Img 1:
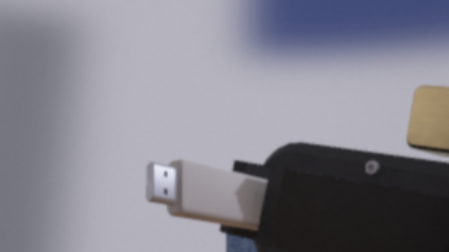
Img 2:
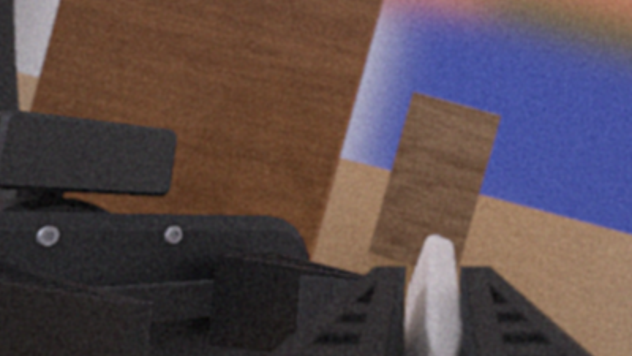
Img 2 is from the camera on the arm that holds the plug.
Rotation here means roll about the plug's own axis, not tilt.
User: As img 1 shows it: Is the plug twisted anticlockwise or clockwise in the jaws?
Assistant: Anticlockwise
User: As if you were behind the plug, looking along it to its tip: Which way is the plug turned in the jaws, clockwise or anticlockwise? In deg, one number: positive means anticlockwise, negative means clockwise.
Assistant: -19.3
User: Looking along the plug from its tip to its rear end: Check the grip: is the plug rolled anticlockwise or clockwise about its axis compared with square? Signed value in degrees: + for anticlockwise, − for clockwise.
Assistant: +19.3
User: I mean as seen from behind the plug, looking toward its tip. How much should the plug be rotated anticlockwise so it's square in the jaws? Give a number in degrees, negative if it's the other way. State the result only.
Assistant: +19.3
